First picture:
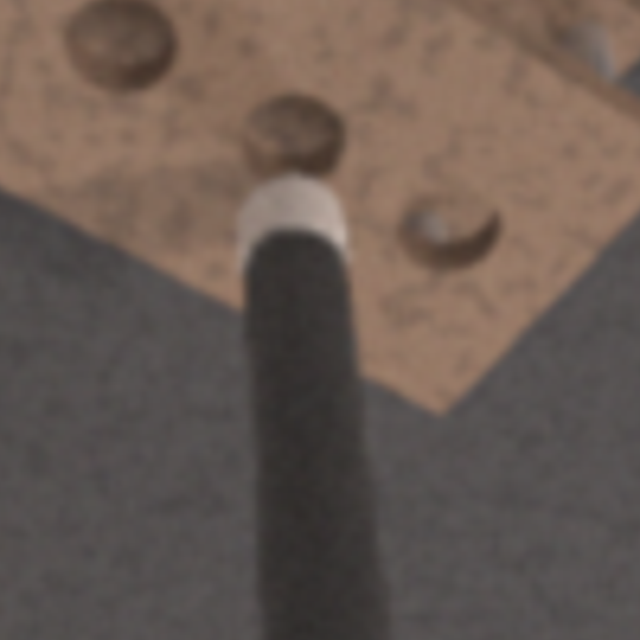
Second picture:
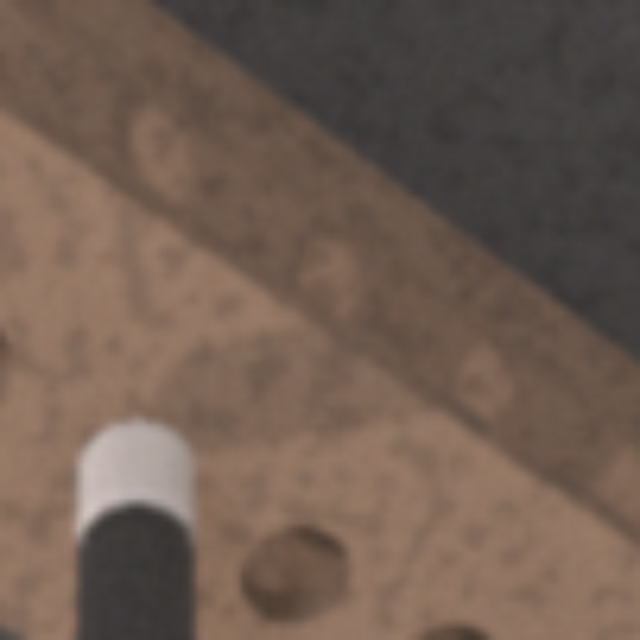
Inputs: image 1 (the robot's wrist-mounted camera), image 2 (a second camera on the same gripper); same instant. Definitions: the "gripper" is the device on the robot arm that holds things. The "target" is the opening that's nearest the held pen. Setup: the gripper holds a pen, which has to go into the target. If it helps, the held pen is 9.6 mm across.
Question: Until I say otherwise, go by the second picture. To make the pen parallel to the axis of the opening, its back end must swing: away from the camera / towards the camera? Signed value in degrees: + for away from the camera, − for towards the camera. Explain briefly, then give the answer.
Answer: Leading end at (136,462)
10 mm back along its center line: (135,546)
If it were straight, that would be at (140,529)
The difference has a component of 17.1 px away from the camera
At about 11.05 px/mm, that's 17.1 / 11.05 = 1.5 mm
Its back end leans asin(1.5 / 10) = 9° that way, so its leading end points towards the camera
Answer: -9
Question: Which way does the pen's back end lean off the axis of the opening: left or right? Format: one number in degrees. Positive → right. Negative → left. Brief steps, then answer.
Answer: Leading end at (136,462)
10 mm back along its center line: (135,546)
If it were straight, that would be at (140,529)
The difference has a component of 5.3 px left
At about 12.38 px/mm, that's 5.3 / 12.38 = 0.4 mm
Its back end leans asin(0.4 / 10) = 2° that way, so its leading end points right
Answer: -2
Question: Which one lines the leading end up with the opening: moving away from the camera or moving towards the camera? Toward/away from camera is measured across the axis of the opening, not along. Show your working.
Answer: The second picture: leading end at (136,462), opening at (131,474)
The first picture: leading end at (290,220), opening at (292,141)
Let g be the gap along the axis, d the offset away from the second picture's camera, and s the offset to the right in the second picture
s ≈ 0.5 mm
In the second picture it looks -0.9 mm out along the axis: 0.51 g + 0.86 d = -0.9
In the first picture it looks 7.0 mm out along the axis: 0.57 g - 0.82 d + 0.05 s = 7.0
Solving: g = 5.8 mm, d = -4.5 mm
Answer: Away
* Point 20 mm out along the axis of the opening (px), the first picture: (294,278)
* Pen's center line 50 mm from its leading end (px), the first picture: (318,540)
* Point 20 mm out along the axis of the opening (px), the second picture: (138,609)
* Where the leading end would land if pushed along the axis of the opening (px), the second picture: (134,426)
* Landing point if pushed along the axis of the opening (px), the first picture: (289,182)
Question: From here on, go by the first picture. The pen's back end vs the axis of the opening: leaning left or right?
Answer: Right
